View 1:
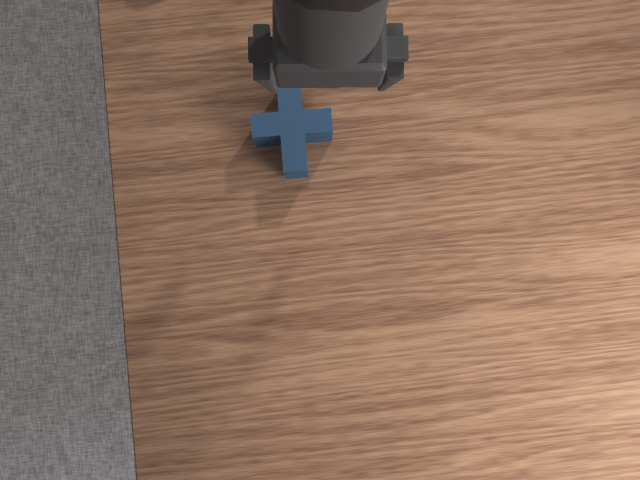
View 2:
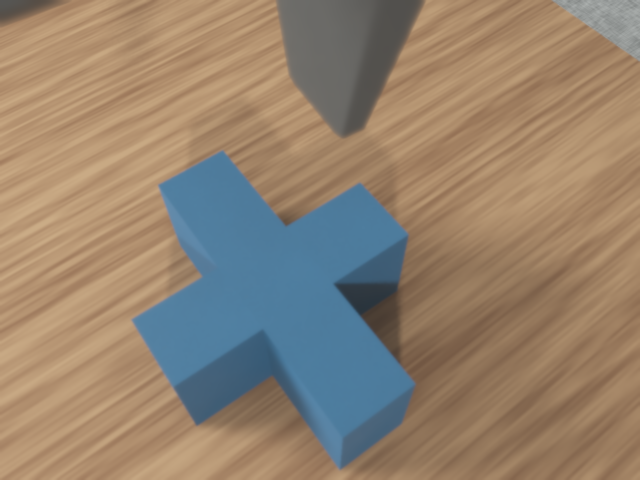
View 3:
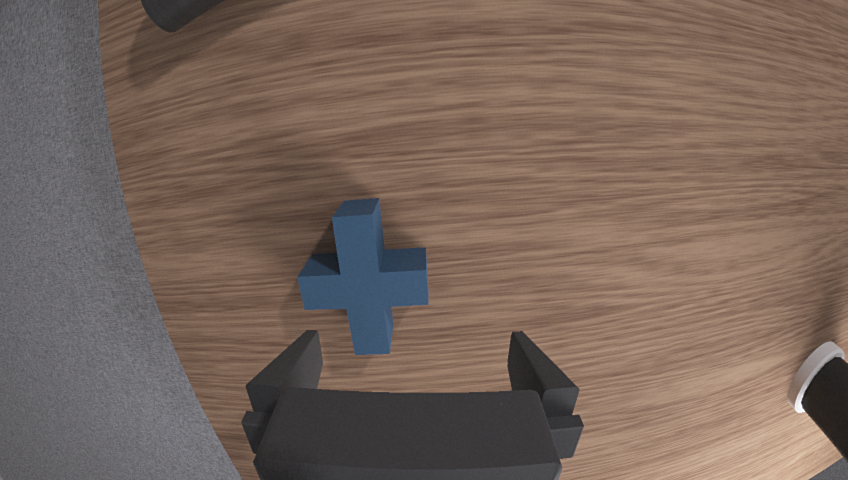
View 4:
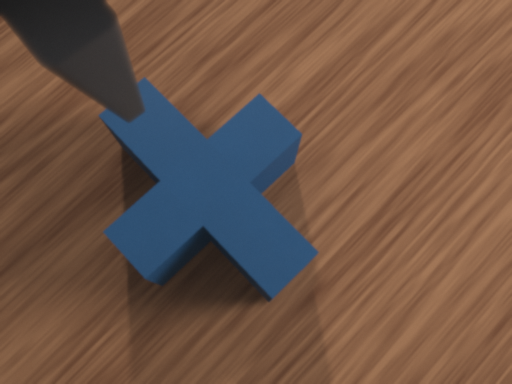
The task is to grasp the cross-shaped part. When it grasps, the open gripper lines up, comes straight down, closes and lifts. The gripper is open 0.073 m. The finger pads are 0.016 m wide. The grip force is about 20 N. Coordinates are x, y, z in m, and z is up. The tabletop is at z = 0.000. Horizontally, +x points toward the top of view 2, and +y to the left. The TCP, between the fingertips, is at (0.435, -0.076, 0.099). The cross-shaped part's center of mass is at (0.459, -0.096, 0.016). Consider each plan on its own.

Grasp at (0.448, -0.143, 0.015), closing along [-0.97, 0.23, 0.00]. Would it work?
No

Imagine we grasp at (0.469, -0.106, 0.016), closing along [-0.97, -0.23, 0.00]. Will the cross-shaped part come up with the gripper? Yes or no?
No

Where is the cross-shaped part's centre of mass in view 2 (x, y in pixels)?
(278, 303)

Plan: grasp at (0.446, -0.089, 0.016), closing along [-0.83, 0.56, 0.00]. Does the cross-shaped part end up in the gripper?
No.

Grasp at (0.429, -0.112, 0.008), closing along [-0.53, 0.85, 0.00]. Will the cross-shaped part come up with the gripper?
Yes.

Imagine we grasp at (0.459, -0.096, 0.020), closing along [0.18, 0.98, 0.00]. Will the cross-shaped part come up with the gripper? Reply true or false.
true

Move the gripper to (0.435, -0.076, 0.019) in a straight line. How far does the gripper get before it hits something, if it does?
About 0.067 m

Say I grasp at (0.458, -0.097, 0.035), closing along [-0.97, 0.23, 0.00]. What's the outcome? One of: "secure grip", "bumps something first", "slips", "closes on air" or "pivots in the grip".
closes on air

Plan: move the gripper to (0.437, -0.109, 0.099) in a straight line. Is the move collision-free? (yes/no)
yes

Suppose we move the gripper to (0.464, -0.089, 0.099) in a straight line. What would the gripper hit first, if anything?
Nothing

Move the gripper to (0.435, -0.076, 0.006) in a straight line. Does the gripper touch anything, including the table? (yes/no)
yes

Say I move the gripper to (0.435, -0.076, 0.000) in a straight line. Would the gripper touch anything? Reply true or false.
true

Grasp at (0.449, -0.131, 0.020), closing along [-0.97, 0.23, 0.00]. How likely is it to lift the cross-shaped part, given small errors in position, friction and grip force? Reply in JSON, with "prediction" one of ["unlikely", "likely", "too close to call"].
{"prediction": "too close to call"}
